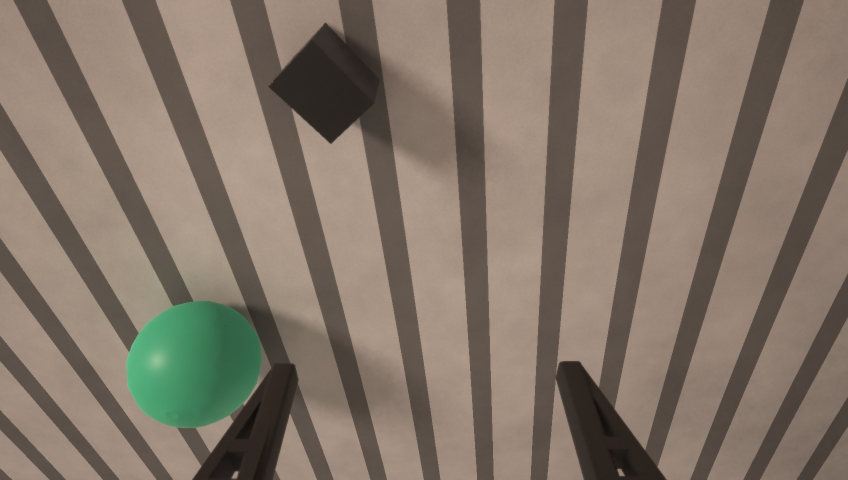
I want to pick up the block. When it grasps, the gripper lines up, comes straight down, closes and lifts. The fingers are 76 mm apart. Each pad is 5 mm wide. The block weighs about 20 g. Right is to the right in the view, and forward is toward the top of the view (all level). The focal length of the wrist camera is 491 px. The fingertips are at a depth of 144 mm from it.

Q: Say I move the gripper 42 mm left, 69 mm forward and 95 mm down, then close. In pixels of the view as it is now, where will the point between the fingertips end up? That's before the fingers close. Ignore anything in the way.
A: (312, 44)

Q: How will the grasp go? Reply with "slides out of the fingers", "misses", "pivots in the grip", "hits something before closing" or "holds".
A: slides out of the fingers

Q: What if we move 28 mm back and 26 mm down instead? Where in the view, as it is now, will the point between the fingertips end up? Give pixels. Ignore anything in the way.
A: (426, 364)

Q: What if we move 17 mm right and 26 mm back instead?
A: (479, 424)
